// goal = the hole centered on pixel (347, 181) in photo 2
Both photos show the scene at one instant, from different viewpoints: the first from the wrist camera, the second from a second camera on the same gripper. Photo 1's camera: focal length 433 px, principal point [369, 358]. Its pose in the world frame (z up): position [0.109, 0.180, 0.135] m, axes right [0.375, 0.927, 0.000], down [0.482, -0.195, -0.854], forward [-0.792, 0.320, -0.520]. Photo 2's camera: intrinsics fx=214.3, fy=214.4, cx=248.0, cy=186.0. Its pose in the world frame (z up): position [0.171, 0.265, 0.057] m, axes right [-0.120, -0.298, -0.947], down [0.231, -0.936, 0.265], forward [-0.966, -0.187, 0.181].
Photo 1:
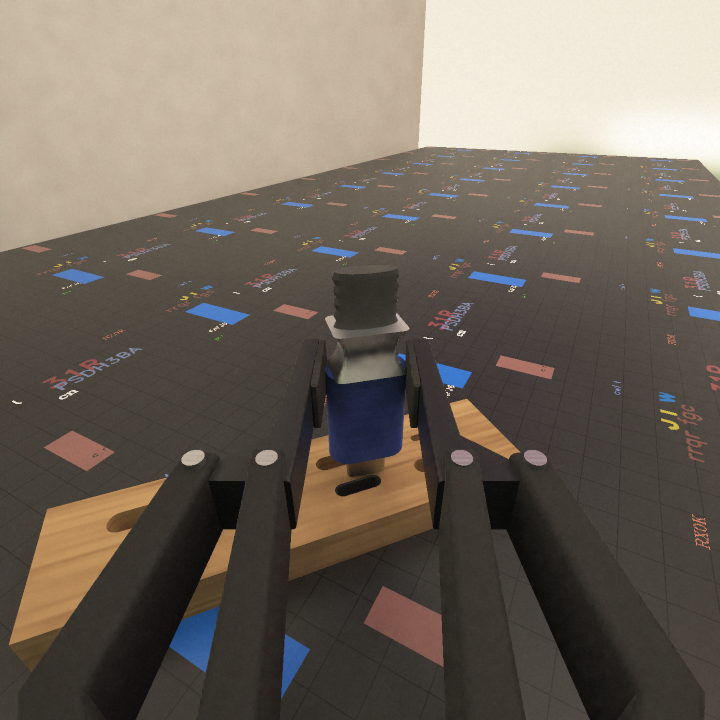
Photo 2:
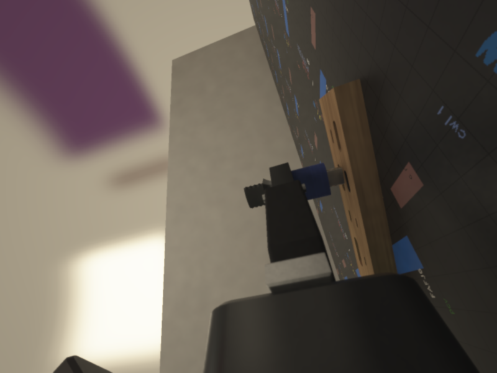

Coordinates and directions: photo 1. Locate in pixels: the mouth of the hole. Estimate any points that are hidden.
[358, 485]

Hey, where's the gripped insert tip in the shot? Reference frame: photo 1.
[365, 471]

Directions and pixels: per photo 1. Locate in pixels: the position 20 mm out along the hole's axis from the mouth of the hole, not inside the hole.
[357, 443]

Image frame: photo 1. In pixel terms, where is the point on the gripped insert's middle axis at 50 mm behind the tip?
[366, 352]

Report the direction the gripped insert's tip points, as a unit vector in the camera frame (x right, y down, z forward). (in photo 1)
[-0.01, 0.87, 0.49]

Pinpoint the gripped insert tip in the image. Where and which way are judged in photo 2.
[342, 175]

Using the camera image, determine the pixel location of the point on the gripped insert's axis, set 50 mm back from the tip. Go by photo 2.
[278, 190]

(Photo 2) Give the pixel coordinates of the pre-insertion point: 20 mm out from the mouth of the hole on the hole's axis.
[320, 188]

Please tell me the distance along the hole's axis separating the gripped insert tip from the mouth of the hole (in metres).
0.0011 m

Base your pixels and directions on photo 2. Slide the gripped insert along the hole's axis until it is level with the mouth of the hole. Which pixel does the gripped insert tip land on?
[344, 174]

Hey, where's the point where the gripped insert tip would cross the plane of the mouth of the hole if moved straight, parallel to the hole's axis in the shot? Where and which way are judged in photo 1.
[365, 473]

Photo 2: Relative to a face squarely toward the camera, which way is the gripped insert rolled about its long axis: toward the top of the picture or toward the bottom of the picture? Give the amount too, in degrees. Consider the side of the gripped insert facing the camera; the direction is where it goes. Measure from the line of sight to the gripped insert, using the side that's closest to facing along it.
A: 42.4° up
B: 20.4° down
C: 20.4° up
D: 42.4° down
B

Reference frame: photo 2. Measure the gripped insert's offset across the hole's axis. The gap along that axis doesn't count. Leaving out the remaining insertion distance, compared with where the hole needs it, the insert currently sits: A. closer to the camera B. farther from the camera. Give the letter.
B

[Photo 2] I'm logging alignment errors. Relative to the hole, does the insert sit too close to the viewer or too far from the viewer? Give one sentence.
It sits too far from the viewer.

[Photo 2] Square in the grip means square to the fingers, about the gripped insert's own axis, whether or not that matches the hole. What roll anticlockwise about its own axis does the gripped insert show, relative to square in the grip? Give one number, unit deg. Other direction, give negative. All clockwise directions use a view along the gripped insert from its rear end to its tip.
15.9

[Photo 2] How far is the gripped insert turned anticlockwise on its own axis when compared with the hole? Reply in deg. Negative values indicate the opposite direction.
-6.1

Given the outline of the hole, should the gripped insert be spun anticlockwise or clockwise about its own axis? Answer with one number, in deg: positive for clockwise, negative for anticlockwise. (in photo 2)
-6.1

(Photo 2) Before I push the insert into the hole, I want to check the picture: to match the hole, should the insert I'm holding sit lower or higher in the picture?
lower

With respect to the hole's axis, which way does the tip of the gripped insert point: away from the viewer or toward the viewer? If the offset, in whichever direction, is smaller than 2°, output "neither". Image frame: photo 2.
neither

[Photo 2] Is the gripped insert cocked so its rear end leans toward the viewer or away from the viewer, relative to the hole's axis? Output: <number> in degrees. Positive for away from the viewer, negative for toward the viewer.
1.4

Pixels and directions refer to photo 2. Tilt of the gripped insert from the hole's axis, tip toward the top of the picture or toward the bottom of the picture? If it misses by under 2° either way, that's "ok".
ok

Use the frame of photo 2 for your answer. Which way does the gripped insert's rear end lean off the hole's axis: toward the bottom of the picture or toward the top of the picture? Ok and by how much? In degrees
Up, 1.5°

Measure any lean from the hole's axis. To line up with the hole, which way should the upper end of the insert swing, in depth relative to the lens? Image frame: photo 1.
Toward the lens
